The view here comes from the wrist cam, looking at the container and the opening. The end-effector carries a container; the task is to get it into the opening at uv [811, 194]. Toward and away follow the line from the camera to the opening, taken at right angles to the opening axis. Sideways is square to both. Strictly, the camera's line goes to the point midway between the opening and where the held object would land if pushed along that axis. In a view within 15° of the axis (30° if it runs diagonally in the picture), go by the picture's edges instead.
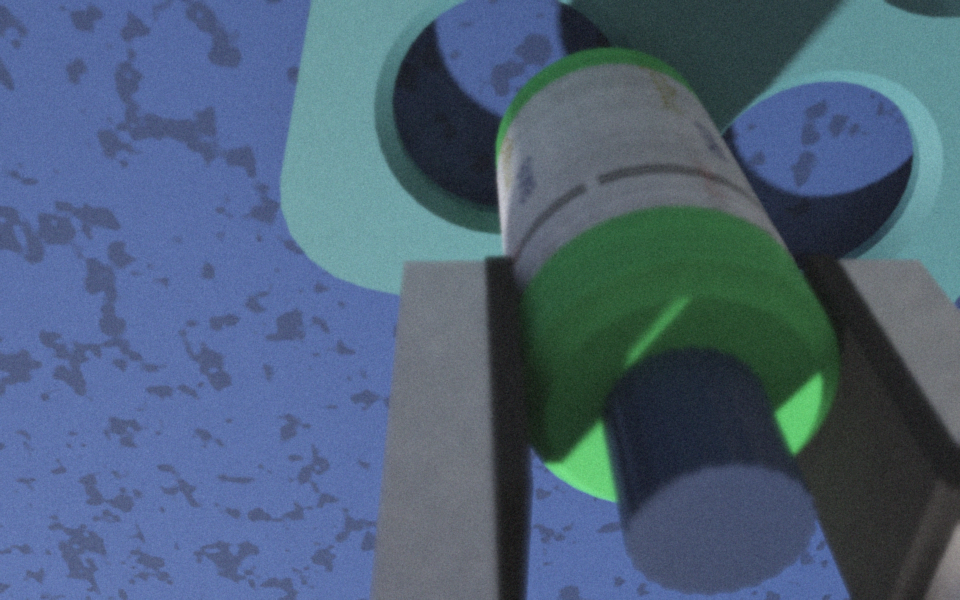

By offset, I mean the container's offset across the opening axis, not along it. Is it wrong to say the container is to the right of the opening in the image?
Yes

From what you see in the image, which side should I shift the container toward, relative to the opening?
The right

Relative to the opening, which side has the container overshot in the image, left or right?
Left

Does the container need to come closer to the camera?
No.

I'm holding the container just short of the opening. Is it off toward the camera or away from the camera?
It's off toward the camera.
